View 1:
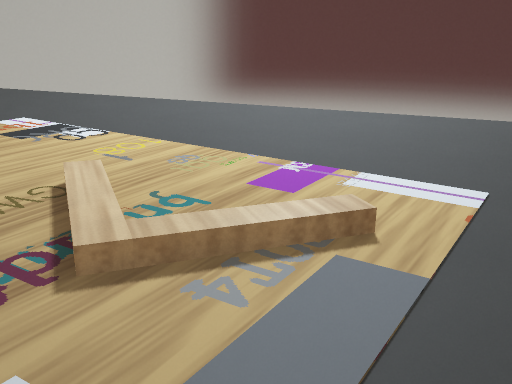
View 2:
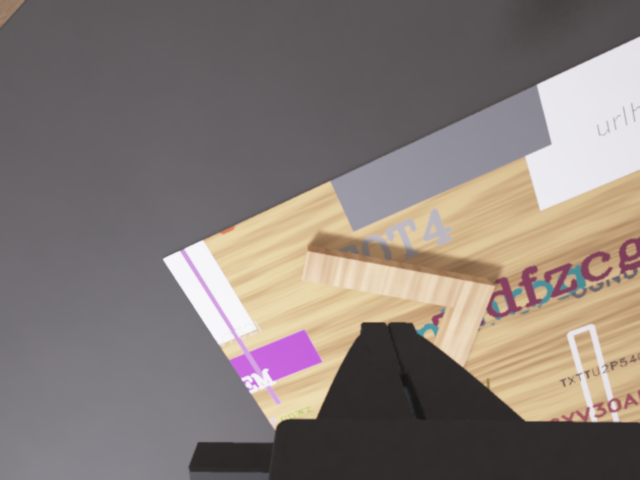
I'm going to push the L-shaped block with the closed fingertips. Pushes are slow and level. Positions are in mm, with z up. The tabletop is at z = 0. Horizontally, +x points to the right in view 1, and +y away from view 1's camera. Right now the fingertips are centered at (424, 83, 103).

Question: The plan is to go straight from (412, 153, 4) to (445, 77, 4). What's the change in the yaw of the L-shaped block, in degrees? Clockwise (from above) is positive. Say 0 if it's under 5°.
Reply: 29
